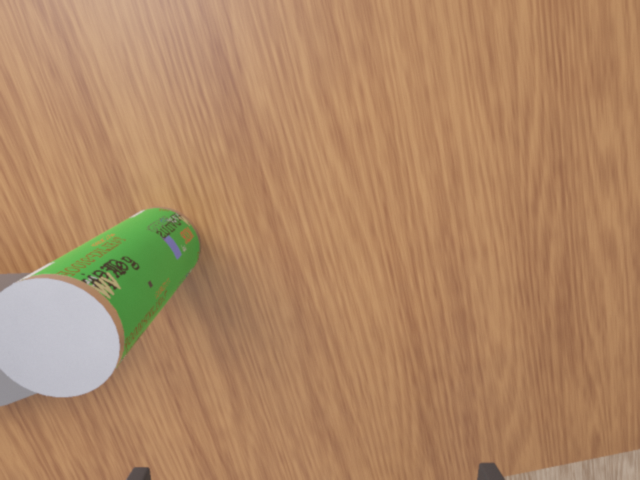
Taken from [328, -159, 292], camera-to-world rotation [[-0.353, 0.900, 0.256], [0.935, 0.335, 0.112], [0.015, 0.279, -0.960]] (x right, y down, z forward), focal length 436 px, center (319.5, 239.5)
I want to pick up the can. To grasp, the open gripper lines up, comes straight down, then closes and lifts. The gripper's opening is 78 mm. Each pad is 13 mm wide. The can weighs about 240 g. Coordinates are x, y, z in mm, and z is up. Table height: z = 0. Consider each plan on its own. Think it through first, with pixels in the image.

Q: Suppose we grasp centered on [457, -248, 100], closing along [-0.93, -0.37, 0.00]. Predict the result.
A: Open fingertips: [25, 227] and [57, 378]
Their height above the table: 100 mm
Way in: clear.
The fingers overlap it by 34 mm from their tips.
They meet a corner or a slope.
That's too steep for friction to hold.
Answer: It slips out as the fingers close.

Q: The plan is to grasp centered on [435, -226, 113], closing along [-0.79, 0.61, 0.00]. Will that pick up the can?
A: Open fingertips: [19, 334] and [156, 247]
Their height above the table: 113 mm
Way in: clear.
The fingers overlap it by 21 mm from their tips.
Width at the pads: 54 mm
Once gripped, the pads press on it about 5° from head-on.
Weight: about 240 g
Center of mass: [122, 279], 7 mm horizontally from the middle of where it's gripped
The pads can hold that.
Answer: Yes

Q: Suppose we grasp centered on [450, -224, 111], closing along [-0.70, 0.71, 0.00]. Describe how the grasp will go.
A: Open fingertips: [13, 354] and [161, 289]
Their height above the table: 111 mm
Way in: clear.
The fingers overlap it by 23 mm from their tips.
Width at the pads: 52 mm
Once gripped, the pads press on it head-on.
Weight: about 240 g
Center of mass: [122, 279], 4 mm horizontally from the middle of where it's gripped
The pads can hold that.
Answer: It's held firmly, and lifts cleanly.
